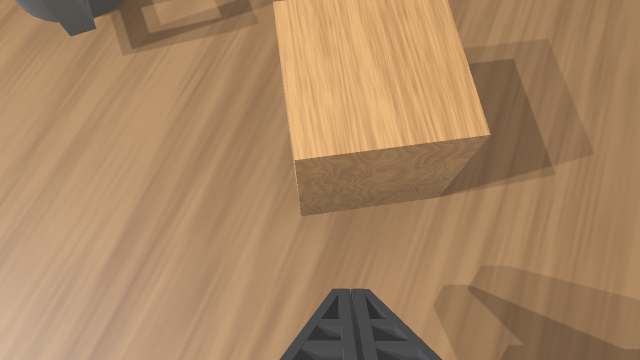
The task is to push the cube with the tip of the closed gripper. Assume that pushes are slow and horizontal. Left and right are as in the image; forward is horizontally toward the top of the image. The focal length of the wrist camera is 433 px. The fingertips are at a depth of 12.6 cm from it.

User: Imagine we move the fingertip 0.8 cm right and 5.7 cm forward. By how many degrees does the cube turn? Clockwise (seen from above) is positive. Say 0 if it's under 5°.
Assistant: 0

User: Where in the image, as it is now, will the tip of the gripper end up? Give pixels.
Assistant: (370, 128)

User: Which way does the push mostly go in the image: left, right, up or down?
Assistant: up

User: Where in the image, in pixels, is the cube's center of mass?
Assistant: (365, 110)

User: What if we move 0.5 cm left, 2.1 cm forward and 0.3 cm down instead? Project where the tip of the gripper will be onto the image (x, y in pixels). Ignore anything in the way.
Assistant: (330, 235)

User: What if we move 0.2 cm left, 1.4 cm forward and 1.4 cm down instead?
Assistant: (339, 264)

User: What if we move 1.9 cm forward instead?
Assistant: (348, 239)

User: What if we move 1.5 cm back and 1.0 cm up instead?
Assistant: (354, 358)

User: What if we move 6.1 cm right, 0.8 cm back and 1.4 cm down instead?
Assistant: (540, 332)

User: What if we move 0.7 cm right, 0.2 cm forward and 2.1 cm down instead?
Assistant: (366, 302)
